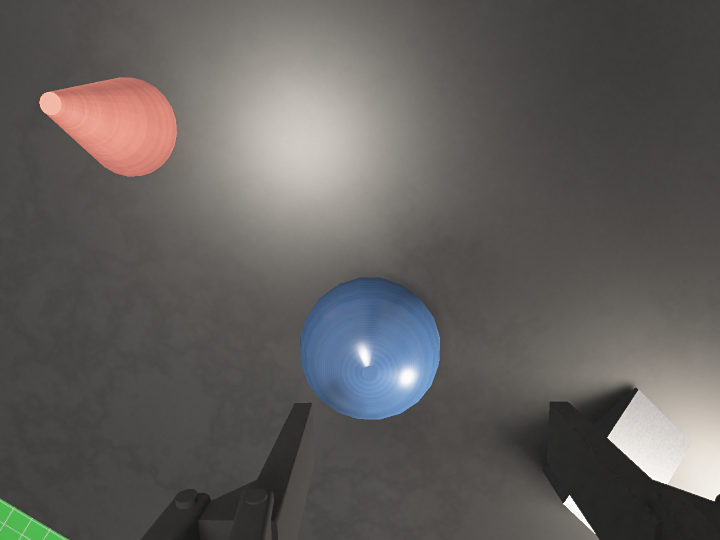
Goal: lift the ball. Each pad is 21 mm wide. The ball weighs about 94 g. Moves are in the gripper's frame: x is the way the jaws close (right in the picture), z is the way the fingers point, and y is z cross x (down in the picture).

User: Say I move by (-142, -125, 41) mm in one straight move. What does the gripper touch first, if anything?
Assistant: Nothing

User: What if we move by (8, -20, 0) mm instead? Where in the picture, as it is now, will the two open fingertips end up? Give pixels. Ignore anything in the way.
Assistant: (336, 374) and (577, 372)

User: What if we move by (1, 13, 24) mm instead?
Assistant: (324, 432) and (523, 431)

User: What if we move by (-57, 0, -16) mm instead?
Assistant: (116, 460) and (372, 459)

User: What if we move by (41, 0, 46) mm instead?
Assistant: (422, 378) and (604, 377)
